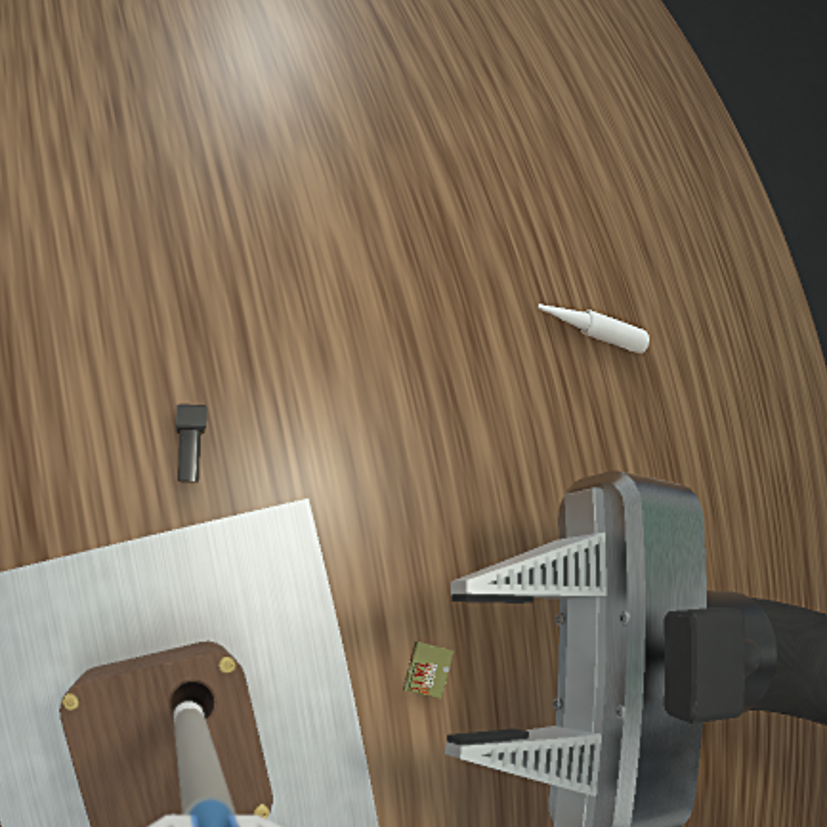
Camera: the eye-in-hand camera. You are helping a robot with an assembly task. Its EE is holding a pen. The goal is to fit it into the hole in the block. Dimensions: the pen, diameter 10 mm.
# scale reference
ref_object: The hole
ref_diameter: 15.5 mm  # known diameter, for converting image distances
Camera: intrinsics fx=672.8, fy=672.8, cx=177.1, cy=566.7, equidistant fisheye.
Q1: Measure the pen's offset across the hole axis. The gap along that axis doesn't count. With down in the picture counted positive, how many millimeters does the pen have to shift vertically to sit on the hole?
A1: -1.8 mm
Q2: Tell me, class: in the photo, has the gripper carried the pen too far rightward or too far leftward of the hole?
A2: It has carried it too far leftward.
